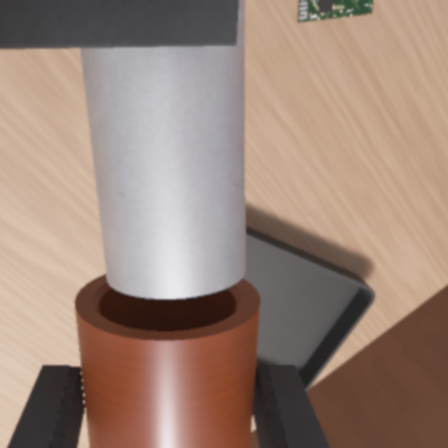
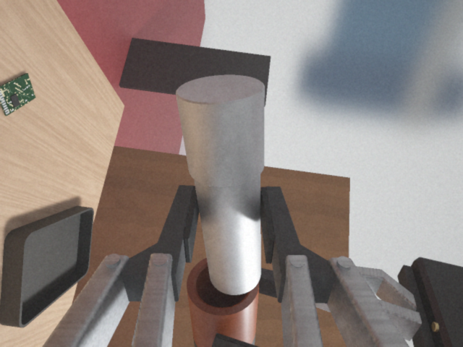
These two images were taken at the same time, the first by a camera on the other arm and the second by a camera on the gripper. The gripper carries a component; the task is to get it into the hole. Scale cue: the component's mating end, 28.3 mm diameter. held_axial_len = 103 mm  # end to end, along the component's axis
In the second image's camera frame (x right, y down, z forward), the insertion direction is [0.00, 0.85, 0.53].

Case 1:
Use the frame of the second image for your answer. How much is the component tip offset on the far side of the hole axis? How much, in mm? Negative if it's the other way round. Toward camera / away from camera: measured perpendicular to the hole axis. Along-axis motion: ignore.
-0.2
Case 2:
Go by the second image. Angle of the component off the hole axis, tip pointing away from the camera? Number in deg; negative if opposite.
2
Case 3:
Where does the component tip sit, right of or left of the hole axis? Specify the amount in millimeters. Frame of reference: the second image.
right, 6.9 mm
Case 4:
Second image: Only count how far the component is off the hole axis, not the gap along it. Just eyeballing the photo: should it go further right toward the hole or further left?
It should go further left.
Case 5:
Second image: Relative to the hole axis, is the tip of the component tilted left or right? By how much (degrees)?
right, 3°
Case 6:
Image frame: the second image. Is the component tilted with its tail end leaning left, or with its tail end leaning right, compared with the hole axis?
left
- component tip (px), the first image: (175, 272)
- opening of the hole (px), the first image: (167, 296)
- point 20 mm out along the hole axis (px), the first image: (165, 207)
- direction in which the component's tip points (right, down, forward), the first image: [0.06, 0.89, 0.45]
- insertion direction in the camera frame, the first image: [0.01, 0.87, 0.49]
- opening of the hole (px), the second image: (222, 281)
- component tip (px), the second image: (235, 271)
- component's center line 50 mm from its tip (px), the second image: (229, 201)
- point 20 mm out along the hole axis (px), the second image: (222, 257)
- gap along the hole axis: 8.4 mm
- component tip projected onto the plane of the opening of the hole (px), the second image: (235, 281)
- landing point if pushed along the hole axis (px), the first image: (176, 309)
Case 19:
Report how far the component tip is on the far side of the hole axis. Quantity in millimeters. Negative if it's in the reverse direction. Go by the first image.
-6.6
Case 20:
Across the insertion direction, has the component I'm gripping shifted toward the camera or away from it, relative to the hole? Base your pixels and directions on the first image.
It has shifted toward the camera.
